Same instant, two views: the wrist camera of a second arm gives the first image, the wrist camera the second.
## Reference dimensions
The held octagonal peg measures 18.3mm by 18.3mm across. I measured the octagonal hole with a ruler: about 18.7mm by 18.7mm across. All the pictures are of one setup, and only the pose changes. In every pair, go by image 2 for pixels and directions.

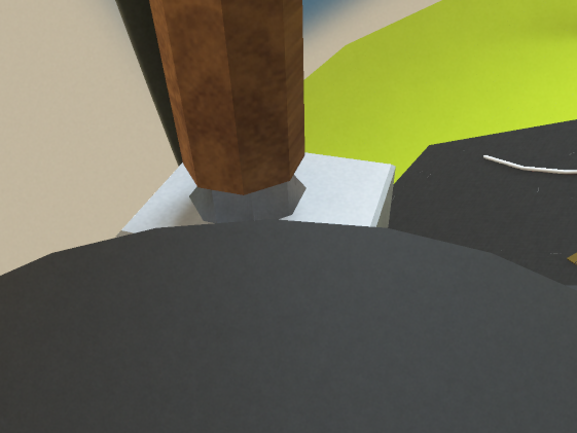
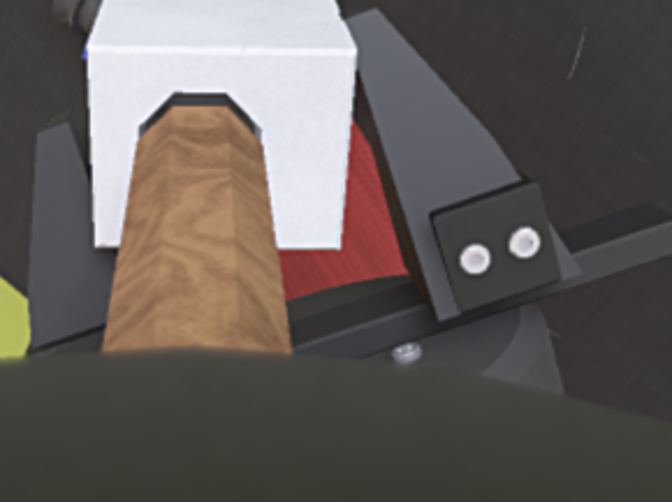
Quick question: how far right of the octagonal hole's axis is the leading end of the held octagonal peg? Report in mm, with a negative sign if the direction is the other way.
0.0
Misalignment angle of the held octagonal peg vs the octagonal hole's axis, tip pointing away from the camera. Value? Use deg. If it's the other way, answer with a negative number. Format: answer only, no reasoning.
0
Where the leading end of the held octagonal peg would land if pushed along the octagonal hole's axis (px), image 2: [199, 153]
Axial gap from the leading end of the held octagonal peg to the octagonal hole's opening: 6.4 mm

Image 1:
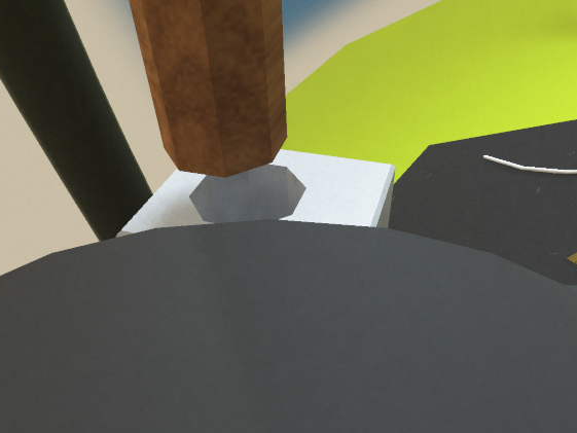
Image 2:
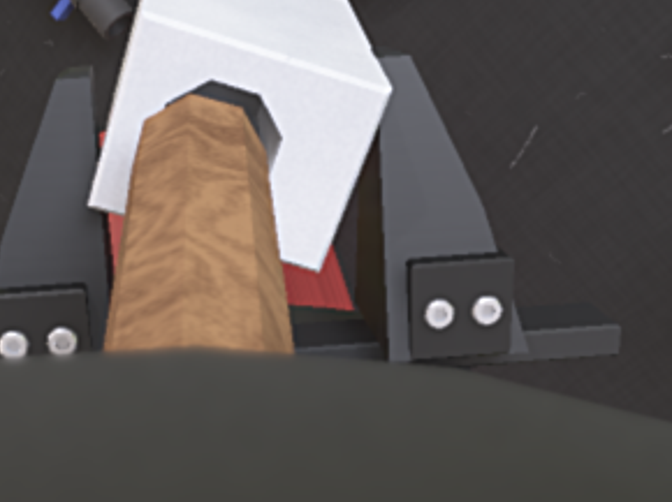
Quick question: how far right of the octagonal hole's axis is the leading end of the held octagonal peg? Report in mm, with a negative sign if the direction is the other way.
-2.8
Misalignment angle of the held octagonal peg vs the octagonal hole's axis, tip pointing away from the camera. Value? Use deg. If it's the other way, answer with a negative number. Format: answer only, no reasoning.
-1
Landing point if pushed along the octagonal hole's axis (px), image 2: [198, 139]
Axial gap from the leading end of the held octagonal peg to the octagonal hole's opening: 9.2 mm

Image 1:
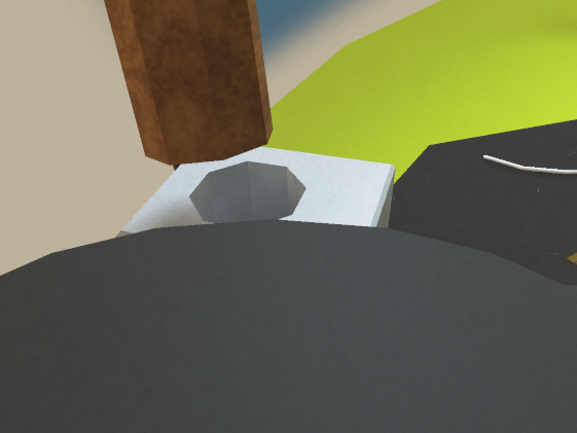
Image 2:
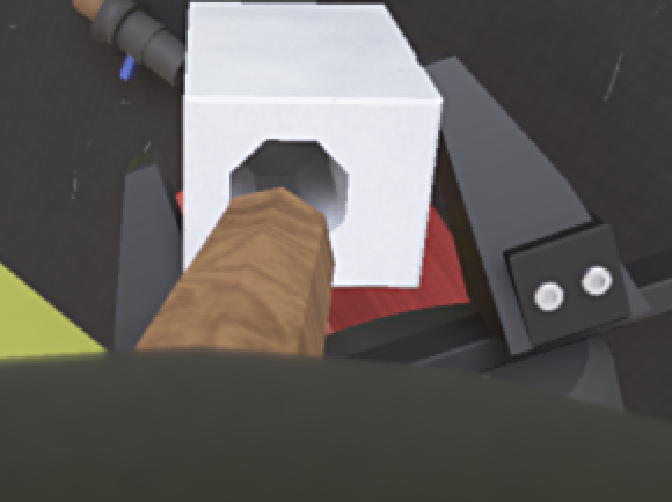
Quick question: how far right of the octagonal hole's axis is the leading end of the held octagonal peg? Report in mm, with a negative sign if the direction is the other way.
-3.9
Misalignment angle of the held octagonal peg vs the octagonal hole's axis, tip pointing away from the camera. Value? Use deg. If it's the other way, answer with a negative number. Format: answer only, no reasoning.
12
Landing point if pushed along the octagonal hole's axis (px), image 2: [266, 222]
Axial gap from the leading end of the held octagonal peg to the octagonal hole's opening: 11.5 mm
